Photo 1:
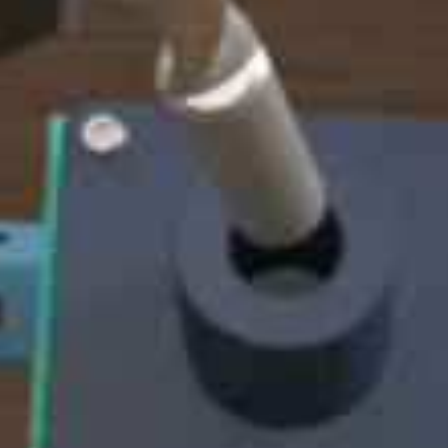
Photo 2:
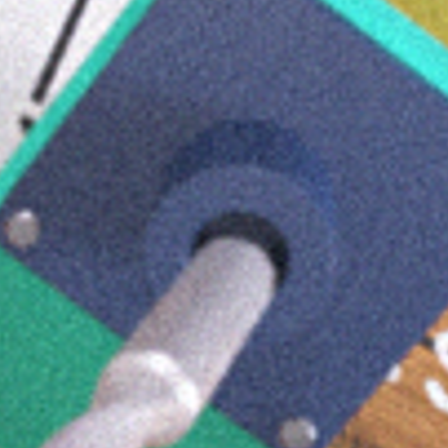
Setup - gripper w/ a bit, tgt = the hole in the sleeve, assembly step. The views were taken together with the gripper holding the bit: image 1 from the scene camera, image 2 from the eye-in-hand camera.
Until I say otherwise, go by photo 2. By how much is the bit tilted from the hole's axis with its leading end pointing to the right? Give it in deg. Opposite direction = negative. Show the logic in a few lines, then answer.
Leading end at [234, 276]
50 mm back along its center line: [135, 413]
If it were straight, that would be at [212, 416]
The difference has a component of 76.1 px to the left
At about 9.36 px/mm, that's 76.1 / 9.36 = 8.1 mm
Its back end leans asin(8.1 / 50) = 9° that way, so its leading end points to the right
So: 9
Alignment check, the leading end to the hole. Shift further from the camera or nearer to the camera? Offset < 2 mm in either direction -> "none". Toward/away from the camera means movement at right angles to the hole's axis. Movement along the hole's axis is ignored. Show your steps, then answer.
Photo 2: leading end at [234, 276], hole at [237, 260]
Photo 1: leading end at [278, 203], hole at [284, 242]
Let g be the gap along the axis, d the offset away from photo 2's camera, and s the offset to the right in photo 2
s ≈ -0.2 mm
In photo 2 it looks 2.1 mm out along the axis: 0.29 g + 0.96 d = 2.1
In photo 1 it looks 4.6 mm out along the axis: 0.38 g - 0.84 d + 0.39 s = 4.6
Solving: g = 10.3 mm, d = -0.9 mm
So: none
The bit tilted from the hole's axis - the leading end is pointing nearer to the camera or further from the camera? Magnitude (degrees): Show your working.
Leading end at [234, 276]
50 mm back along its center line: [135, 413]
If it were straight, that would be at [212, 416]
The difference has a component of 12.0 px further from the camera
At about 8.68 px/mm, that's 12.0 / 8.68 = 1.4 mm
Its back end leans asin(1.4 / 50) = 2° that way, so its leading end points nearer to the camera
So: nearer, 2°
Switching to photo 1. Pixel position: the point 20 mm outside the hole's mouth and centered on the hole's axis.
[282, 175]
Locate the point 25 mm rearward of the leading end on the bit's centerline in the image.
[244, 134]
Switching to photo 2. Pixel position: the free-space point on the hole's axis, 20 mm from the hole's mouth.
[230, 305]
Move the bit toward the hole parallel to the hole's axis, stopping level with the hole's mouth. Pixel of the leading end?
[237, 254]
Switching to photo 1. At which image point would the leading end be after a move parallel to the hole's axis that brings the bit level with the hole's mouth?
[279, 236]
